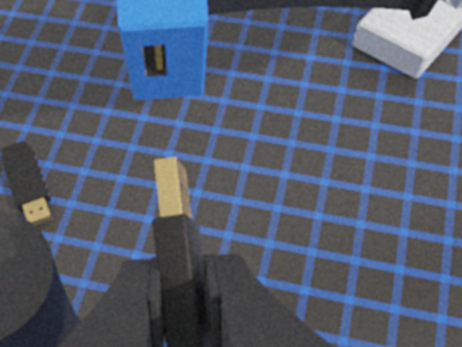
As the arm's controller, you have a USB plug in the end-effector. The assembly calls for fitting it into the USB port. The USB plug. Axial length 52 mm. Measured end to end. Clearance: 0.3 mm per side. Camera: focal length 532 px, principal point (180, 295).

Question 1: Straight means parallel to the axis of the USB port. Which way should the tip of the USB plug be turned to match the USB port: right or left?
Right
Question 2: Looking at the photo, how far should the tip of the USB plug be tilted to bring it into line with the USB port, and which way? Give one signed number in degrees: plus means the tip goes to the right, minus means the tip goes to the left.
3°
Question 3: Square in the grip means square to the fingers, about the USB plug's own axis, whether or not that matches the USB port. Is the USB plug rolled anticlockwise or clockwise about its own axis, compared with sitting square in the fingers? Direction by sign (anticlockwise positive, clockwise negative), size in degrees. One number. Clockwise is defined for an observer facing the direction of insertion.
10
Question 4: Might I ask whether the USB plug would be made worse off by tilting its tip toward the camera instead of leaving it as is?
Yes
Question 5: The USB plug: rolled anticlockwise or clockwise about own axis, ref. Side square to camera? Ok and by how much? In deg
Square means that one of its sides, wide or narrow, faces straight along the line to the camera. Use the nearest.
Anticlockwise, 10 deg
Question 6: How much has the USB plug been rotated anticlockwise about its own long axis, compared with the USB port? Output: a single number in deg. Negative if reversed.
11
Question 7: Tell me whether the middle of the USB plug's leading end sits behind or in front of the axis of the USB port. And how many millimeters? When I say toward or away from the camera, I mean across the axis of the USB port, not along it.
In front, 4 mm
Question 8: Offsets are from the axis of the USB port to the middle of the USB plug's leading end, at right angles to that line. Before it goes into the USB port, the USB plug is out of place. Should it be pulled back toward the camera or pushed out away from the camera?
Pushed out
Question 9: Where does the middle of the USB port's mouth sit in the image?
(155, 61)
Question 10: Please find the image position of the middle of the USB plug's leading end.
(170, 164)
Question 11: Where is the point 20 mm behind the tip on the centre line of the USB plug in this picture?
(181, 259)
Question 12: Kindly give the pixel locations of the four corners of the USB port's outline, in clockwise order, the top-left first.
(141, 45), (165, 44), (167, 75), (145, 77)
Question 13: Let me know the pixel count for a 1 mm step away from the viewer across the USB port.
2.5
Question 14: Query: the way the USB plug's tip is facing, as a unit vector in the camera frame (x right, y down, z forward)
[-0.11, -0.99, 0.02]
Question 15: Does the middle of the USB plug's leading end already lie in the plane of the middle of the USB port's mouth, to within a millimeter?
No
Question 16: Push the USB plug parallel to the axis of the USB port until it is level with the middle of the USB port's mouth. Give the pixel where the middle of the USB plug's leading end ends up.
(163, 51)
